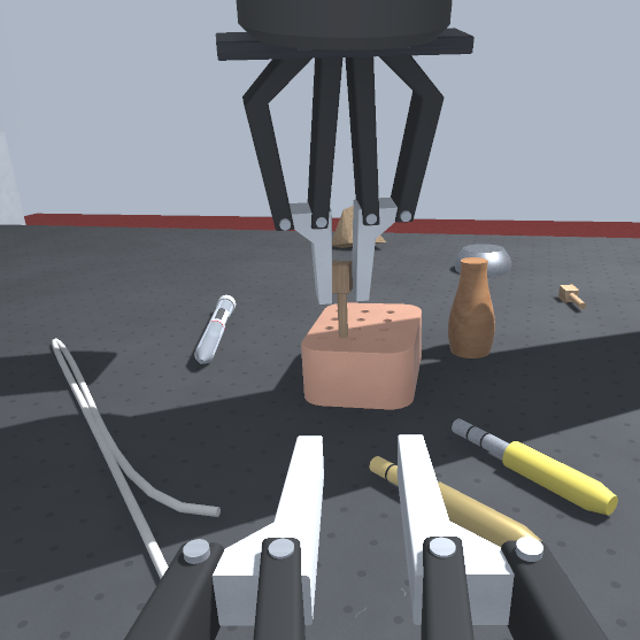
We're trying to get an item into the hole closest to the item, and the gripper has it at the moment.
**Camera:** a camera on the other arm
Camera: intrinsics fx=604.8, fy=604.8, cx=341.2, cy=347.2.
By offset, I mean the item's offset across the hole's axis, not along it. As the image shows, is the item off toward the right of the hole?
No
